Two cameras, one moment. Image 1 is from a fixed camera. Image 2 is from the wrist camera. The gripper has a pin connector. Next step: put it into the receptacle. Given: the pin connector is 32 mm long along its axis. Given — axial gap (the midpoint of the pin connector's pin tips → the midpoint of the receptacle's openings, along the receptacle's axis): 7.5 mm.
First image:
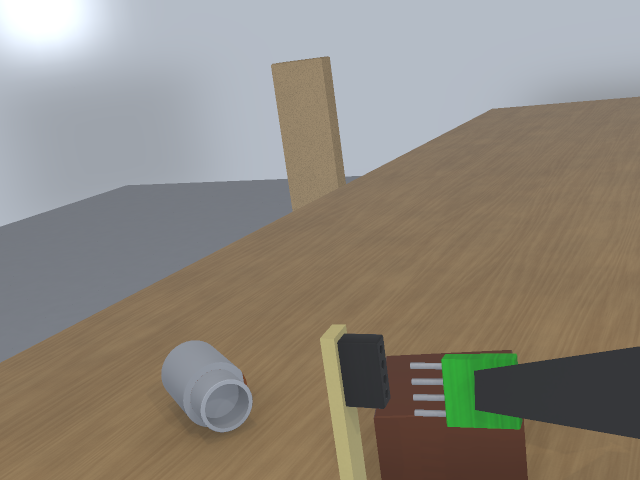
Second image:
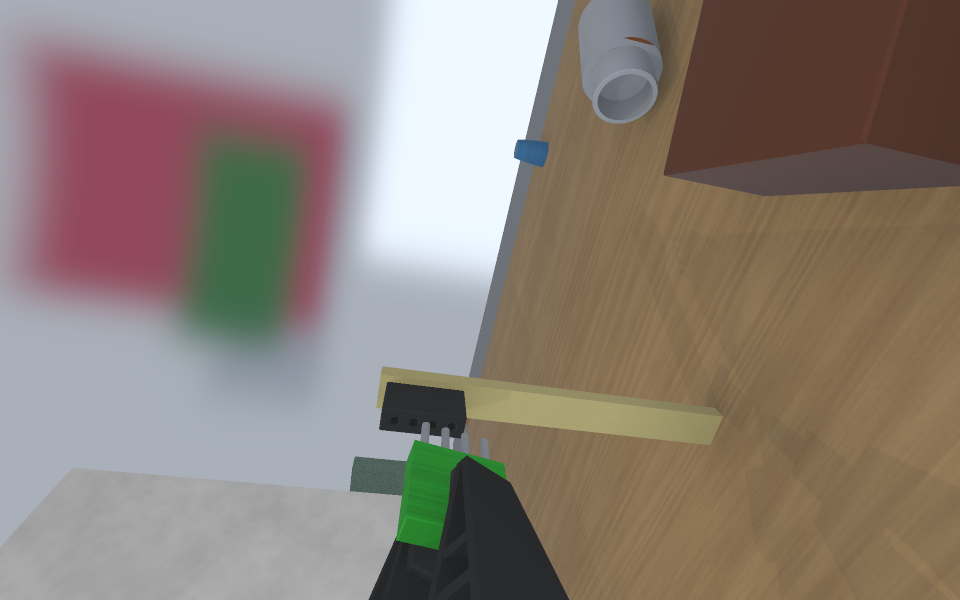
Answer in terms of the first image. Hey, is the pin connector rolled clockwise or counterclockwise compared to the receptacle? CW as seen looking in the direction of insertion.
clockwise
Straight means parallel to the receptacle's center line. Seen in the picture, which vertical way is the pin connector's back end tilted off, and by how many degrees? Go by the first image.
Up, 2°
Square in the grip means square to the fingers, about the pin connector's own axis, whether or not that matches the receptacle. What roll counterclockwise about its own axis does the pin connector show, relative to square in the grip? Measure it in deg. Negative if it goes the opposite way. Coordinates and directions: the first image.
19
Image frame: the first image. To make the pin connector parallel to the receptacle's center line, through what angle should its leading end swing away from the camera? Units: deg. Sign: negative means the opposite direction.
0
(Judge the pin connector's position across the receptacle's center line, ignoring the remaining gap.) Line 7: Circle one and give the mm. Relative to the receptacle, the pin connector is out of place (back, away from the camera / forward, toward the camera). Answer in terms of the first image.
Back, away from the camera, 7.0 mm
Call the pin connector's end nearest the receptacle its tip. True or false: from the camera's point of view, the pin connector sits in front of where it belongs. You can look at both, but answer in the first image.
False
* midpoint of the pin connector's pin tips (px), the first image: (413, 389)
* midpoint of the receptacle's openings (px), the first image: (384, 371)
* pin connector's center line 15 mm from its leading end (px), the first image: (460, 390)
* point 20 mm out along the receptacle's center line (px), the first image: (447, 374)
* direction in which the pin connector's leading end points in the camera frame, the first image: [-0.93, 0.06, 0.37]
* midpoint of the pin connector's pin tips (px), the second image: (455, 433)
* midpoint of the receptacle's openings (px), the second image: (423, 424)
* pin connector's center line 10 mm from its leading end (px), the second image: (455, 460)
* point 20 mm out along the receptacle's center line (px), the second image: (420, 479)
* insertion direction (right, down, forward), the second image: [-0.08, -0.37, 0.93]
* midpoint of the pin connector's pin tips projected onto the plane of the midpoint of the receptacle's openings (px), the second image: (454, 415)
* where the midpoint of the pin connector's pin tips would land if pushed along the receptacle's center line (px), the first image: (390, 388)
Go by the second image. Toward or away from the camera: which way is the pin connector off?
Toward the camera
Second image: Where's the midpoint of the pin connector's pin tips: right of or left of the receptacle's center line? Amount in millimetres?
right, 8.2 mm
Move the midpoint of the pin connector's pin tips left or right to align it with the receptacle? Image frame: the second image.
left
